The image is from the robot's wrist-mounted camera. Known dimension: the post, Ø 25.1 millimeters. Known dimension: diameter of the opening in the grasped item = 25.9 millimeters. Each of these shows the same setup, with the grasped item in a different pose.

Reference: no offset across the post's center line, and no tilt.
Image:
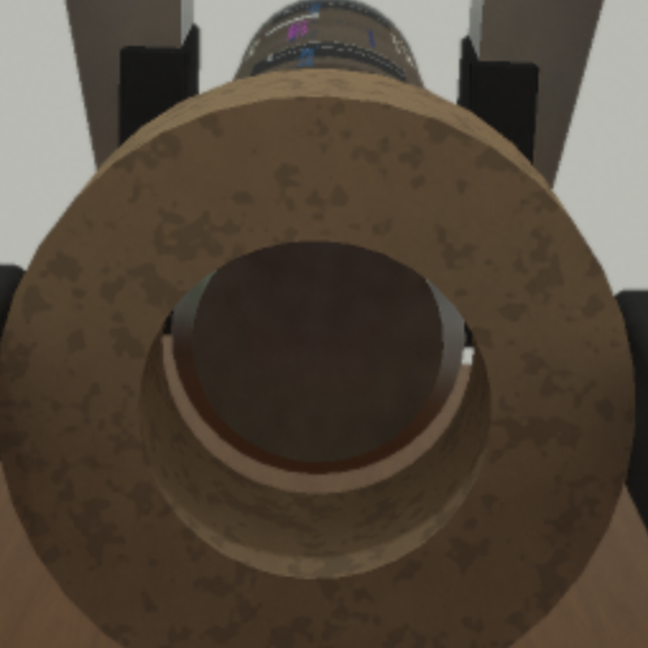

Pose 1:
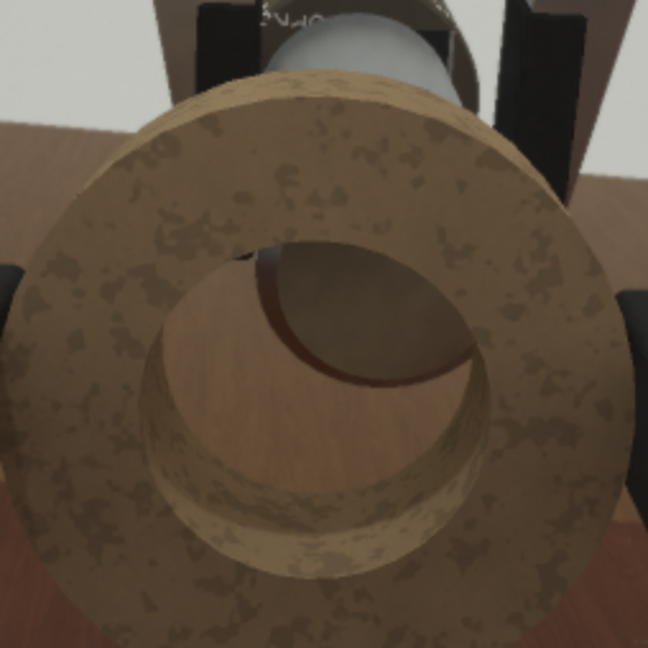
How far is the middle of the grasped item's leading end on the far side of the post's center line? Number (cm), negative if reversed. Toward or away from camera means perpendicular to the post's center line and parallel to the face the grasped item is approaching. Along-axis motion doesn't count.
-0.11
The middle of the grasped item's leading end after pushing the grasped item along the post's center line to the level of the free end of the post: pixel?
(311, 278)
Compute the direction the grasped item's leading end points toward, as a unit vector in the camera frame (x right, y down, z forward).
[0.00, -0.14, 0.99]
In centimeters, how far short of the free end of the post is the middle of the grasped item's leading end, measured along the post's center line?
1.35 cm

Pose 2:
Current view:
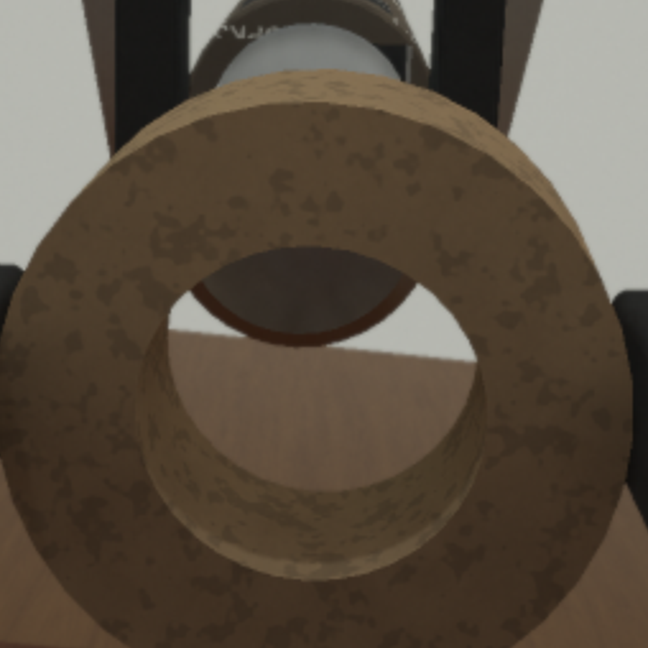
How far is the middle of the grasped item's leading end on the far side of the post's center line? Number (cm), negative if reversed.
0.77
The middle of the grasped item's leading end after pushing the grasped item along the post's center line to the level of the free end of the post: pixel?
(323, 305)
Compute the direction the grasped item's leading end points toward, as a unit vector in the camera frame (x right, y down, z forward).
[0.05, -0.17, 0.98]
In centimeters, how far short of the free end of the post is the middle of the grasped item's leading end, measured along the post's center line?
Unclear when looking along the axis: about 0.30 to 1.60 cm. A look from the side would settle it.
